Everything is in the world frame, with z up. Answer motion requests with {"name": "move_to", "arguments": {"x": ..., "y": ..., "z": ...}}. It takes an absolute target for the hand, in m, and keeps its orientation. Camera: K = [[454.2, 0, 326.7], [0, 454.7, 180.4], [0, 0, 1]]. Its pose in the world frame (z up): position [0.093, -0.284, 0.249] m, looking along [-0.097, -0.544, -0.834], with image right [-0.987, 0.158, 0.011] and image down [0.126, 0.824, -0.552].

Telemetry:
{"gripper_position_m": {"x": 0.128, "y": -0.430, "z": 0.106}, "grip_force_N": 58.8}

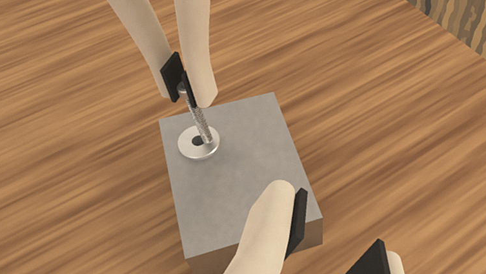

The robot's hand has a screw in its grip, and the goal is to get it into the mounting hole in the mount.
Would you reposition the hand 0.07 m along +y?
{"name": "move_to", "arguments": {"x": 0.128, "y": -0.360, "z": 0.106}}
